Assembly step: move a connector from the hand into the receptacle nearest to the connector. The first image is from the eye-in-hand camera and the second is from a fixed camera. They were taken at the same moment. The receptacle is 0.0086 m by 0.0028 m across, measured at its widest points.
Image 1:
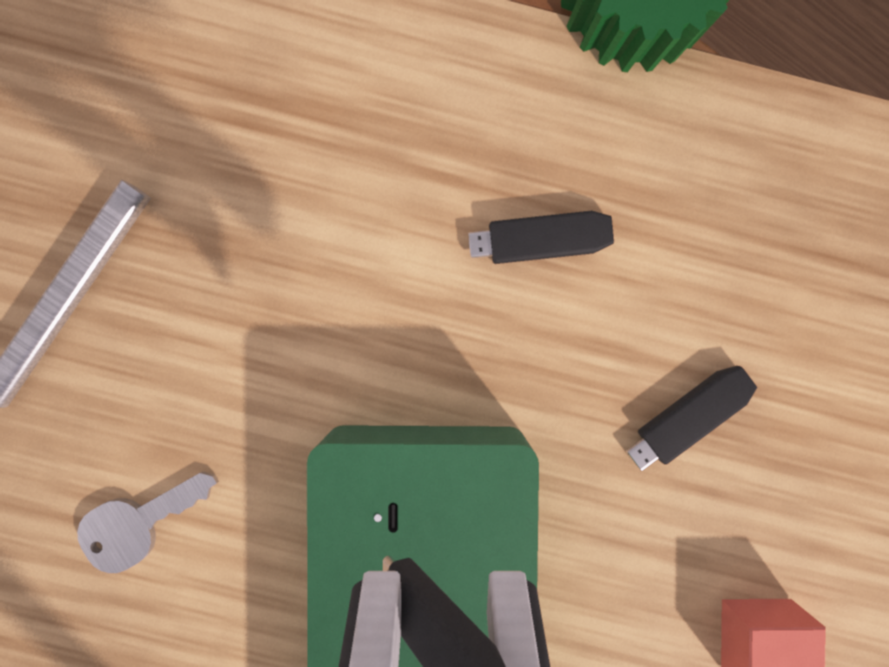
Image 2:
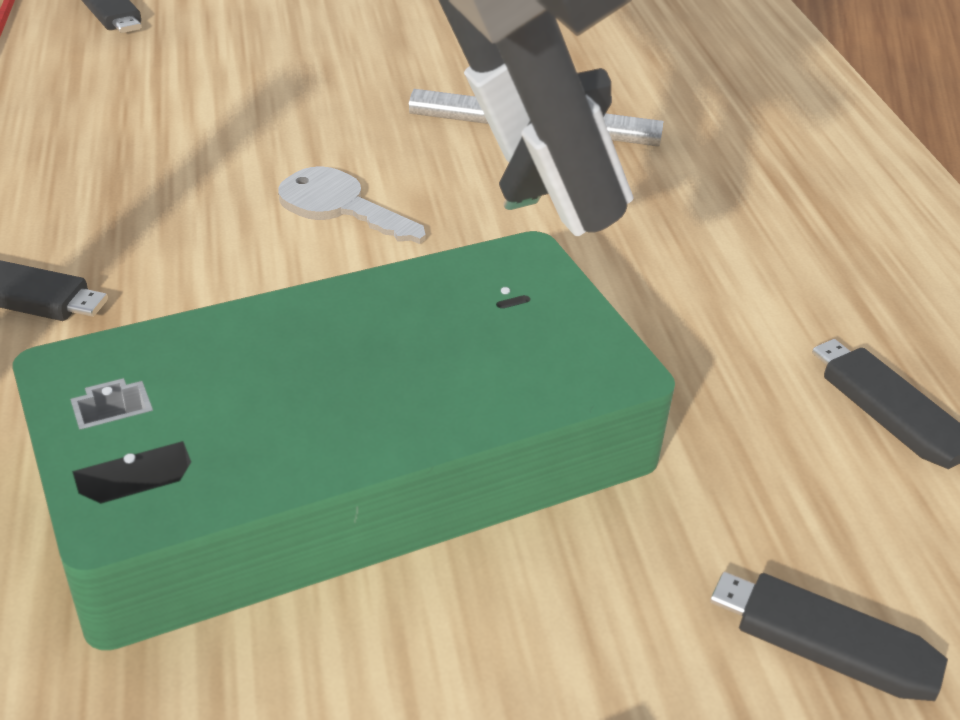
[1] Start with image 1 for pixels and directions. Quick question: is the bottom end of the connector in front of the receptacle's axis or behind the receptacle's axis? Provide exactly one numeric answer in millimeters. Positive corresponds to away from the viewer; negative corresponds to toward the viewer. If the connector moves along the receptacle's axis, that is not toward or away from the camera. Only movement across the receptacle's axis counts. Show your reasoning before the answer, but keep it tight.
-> Image 1: tip at [387, 573], receptacle at [393, 517]
Image 2: tip at [520, 202], receptacle at [513, 301]
Let g be the gap along the axis, d the offset away from image 1's camera, and s the offset to the right in image 1
s ≈ 1.8 mm
In image 1 it looks 11.6 mm out along the axis: 0.38 g + 0.92 d - 0.01 s = 11.6
In image 2 it looks 21.2 mm out along the axis: 0.79 g - 0.18 d - 0.59 s = 21.2
Solving: g = 28.4 mm, d = 0.9 mm
Answer: 0.9
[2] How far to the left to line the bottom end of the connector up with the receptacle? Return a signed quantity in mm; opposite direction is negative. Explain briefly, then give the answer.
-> Tip at [387, 573], receptacle at [393, 517]
Gap along the axis ≈ 28.5 mm
Pushed straight in, it lands at [398, 521]
Its miss has a component of 6.4 px to the right
Scale that way ≈ 3.57 px/mm
Offset = 6.4 / 3.57 = 1.8 mm
Answer: 1.8
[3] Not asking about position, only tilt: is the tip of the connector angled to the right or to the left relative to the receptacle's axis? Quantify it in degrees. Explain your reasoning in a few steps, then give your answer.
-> Tip at [387, 573]
30 mm back along its center line: [453, 653]
If it were straight, that would be at [367, 664]
The difference has a component of 83.5 px to the right
At about 5.89 px/mm, that's 83.5 / 5.89 = 14.2 mm
Its tail end leans asin(14.2 / 30) = 28° that way, so its tip points to the left
Answer: 28° left
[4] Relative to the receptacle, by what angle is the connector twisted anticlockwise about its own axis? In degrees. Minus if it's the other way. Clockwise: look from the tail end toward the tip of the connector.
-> 0
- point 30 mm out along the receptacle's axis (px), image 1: [379, 571]
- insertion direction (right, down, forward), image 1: [0.00, -0.04, 1.00]
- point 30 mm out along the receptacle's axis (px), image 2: [522, 191]
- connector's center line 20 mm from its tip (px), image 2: [547, 153]
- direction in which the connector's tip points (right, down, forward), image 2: [-0.23, 0.36, 0.90]
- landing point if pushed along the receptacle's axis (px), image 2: [511, 307]
